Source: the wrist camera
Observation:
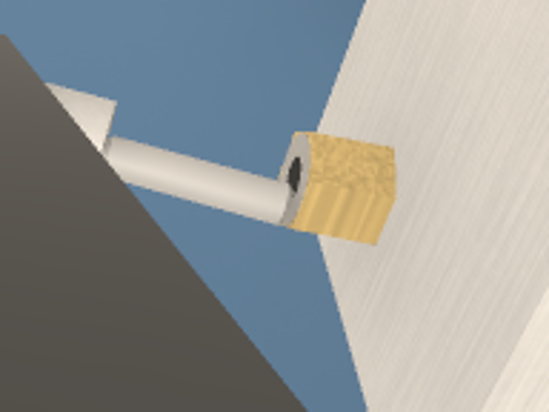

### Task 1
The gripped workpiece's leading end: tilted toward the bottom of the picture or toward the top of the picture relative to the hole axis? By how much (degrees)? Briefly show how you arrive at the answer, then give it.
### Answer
Leading end at (289, 206)
10 mm back along its center line: (184, 176)
If it were straight, that would be at (183, 185)
The difference has a component of 8.5 px toward the top of the picture
At about 10.58 px/mm, that's 8.5 / 10.58 = 0.8 mm
Its back end leans asin(0.8 / 10) = 5° that way, so its leading end points toward the bottom of the picture
So: Down, 5 degrees
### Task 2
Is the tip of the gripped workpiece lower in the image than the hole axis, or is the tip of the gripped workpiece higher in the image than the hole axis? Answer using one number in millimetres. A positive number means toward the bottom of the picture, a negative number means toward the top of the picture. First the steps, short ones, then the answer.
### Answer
Leading end at (289, 206), hole at (293, 178)
Gap along the axis ≈ 0.4 mm
Pushed straight in, it lands at (293, 207)
Its miss has a component of 27.6 px toward the bottom of the picture
Scale that way ≈ 10.6 px/mm
Offset = 27.6 / 10.6 = 2.6 mm
So: +2.6
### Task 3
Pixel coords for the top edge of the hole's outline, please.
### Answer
(298, 156)
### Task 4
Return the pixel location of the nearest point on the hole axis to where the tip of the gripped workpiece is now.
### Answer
(289, 178)
